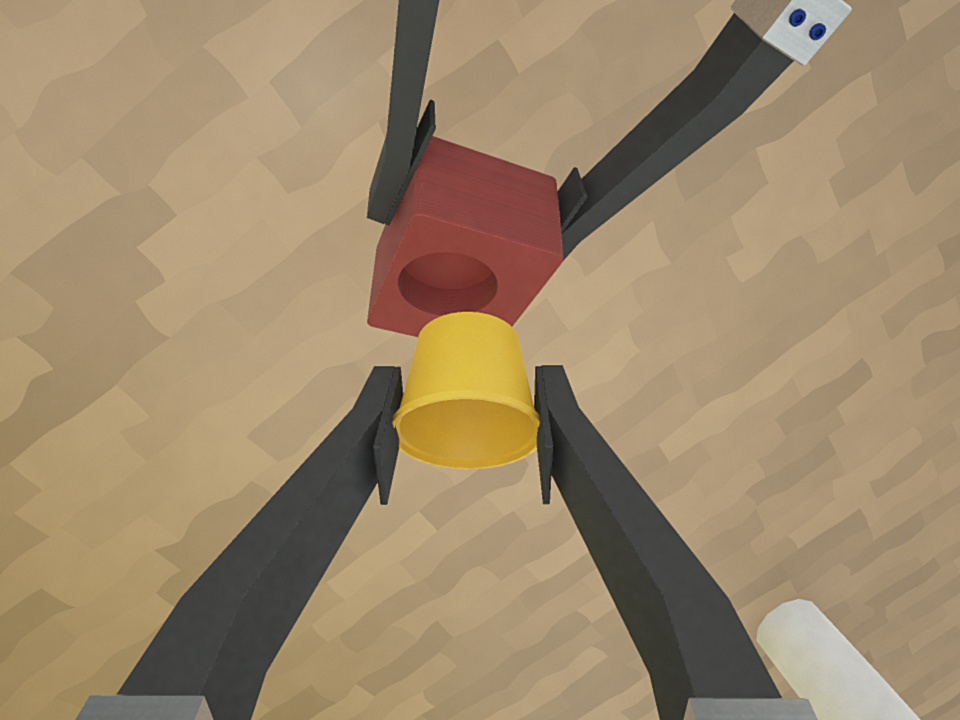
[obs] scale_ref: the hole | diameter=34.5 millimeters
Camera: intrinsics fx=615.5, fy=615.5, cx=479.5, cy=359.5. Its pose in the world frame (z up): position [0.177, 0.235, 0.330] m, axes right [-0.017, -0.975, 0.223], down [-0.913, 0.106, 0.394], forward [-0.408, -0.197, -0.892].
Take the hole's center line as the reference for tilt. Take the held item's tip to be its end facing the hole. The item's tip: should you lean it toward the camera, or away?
toward
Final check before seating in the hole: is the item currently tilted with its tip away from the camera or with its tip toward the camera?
It is tilted with its tip 2° away from the camera.
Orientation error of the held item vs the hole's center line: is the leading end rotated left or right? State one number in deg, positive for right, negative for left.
0
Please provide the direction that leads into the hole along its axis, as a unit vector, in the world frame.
[0.55, -0.20, -0.81]
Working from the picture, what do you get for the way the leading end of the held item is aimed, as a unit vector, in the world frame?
[0.52, -0.20, -0.83]
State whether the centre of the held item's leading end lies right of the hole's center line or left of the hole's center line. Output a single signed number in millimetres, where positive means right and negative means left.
7.3
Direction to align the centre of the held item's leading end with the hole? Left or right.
left
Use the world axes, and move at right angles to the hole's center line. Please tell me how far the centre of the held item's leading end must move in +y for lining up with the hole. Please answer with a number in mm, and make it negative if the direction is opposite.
6.6
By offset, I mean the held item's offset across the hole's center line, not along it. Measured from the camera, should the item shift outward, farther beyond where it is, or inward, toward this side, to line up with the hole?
Outward
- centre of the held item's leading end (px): (468, 344)
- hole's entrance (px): (447, 286)
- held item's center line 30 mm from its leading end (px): (467, 430)
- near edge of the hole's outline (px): (448, 252)
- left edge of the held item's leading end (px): (417, 342)
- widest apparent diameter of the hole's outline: 100 px
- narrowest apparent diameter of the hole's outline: 63 px
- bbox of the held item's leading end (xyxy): [418, 312, 519, 372]
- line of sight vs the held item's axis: 54 deg
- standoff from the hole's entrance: 29.5 mm
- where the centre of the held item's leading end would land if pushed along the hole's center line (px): (469, 270)
